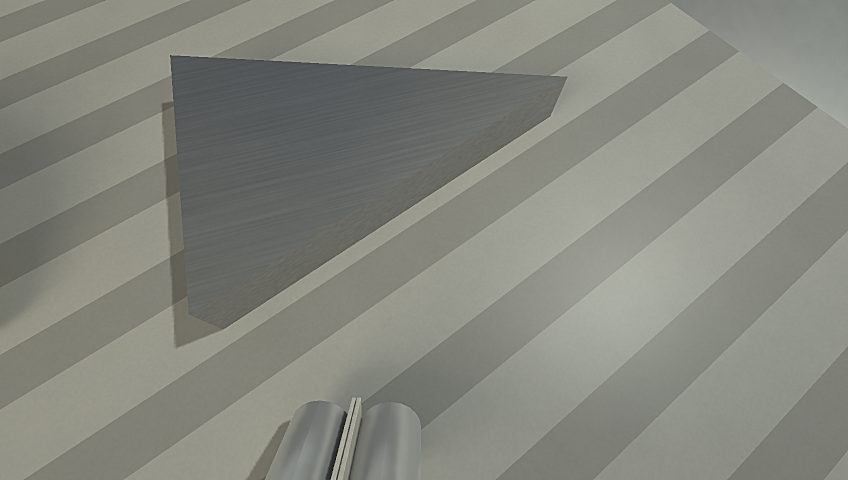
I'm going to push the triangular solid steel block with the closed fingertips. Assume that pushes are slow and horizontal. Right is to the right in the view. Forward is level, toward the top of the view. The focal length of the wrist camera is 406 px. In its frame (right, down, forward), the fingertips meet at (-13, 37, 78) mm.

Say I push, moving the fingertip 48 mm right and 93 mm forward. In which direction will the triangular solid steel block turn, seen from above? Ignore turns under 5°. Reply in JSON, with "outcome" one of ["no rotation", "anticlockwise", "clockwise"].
{"outcome": "anticlockwise"}

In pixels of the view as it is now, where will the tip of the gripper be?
(548, 71)

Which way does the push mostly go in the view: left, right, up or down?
up
